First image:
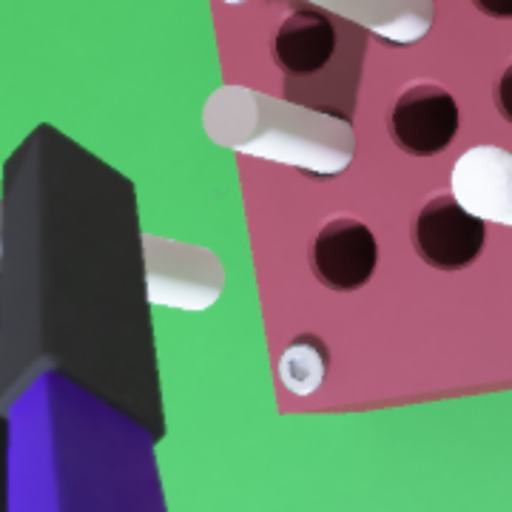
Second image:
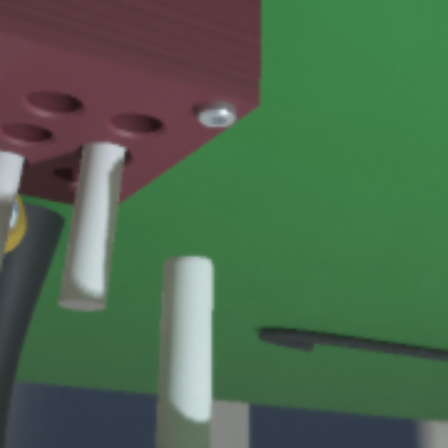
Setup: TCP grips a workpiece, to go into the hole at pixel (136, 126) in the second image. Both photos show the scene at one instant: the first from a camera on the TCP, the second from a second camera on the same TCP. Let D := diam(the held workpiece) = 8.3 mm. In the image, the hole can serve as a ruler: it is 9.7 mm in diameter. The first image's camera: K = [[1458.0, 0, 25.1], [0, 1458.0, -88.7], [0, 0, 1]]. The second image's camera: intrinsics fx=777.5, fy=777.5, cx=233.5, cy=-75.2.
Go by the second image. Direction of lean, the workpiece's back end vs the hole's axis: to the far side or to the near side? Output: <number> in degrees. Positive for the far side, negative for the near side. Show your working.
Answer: If it were straight, the workpiece would be seen about 75° from end-on
It's seen about 82° from end-on
Its back end leans 82 - 75 = 7° to the far side, so its tip points to the near side
Final answer: 7

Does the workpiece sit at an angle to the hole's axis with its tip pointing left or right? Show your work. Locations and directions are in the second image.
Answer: Tip at (188, 260)
20 mm back along its center line: (184, 399)
If it were straight, that would be at (178, 397)
The difference has a component of 6.0 px right
At about 6.5 px/mm, that's 6.0 / 6.5 = 0.9 mm
Its back end leans asin(0.9 / 20) = 3° that way, so its tip points left
Final answer: left

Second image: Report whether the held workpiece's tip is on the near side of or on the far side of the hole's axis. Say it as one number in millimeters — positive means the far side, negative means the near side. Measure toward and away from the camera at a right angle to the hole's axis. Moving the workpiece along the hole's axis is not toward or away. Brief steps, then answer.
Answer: The second image: tip at (188, 260), hole at (136, 126)
The first image: tip at (201, 278), hole at (342, 251)
Let g be the gap along the axis, d the offset away from the second image's camera, and s the offset to the right in the second image
s ≈ 11.3 mm
In the second image it looks 20.9 mm out along the axis: 0.92 g + 0.39 d - 0.02 s = 20.9
In the first image it looks 6.7 mm across the axis (down is positive): -0.73 d + 0.68 s = 6.7
Solving: g = 22.4 mm, d = 1.3 mm
Final answer: 1.3
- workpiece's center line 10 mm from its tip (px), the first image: (155, 269)
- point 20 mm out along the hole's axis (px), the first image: (277, 240)
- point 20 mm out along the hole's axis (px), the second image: (122, 239)
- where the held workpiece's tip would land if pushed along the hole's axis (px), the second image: (196, 134)
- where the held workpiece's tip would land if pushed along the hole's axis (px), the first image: (278, 288)

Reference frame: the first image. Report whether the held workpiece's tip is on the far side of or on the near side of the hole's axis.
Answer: far side

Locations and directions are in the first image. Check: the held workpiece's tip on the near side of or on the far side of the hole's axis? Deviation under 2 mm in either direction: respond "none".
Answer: far side

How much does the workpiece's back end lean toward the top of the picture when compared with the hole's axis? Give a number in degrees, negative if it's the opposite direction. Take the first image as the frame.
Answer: 3

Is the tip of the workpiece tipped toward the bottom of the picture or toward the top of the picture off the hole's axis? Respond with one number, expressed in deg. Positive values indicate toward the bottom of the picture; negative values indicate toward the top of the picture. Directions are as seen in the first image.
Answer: 3
